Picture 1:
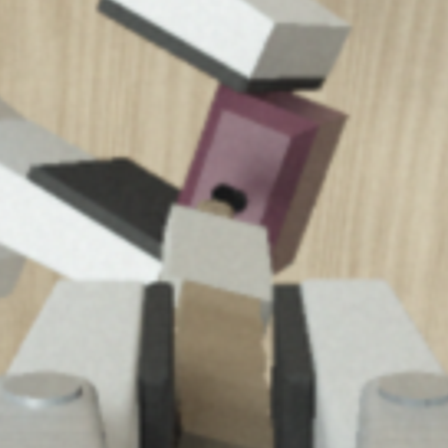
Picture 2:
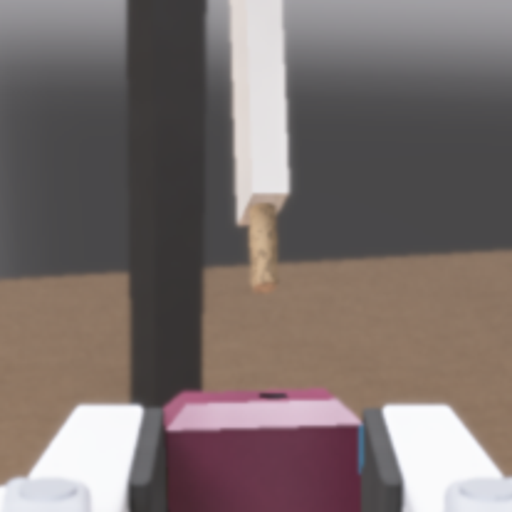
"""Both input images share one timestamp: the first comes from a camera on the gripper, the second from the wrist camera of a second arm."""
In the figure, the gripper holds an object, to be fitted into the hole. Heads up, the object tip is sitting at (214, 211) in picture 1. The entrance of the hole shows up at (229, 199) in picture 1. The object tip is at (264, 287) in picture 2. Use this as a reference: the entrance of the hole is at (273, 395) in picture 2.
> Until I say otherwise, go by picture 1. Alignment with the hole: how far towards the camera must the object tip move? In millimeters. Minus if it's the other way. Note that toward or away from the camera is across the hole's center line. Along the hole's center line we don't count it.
-1.5

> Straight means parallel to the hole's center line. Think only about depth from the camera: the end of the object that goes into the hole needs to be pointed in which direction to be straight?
Toward the camera

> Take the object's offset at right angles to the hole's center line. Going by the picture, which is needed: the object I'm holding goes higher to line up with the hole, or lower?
higher

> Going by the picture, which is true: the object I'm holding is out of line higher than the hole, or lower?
lower

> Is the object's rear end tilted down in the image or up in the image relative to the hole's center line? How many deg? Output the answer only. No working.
14° down

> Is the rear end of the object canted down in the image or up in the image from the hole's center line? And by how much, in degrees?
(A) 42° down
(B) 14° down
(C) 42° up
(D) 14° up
B
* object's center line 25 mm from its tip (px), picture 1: (216, 281)
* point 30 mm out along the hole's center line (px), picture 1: (138, 236)
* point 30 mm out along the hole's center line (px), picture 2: (270, 85)
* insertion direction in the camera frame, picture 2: [0.02, 0.97, 0.25]
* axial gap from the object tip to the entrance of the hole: 10.7 mm
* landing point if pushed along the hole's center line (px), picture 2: (266, 393)
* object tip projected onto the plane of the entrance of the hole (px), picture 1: (243, 199)

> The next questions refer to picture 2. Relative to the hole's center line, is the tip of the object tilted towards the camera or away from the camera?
towards

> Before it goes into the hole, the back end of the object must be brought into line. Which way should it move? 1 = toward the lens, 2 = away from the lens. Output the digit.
1
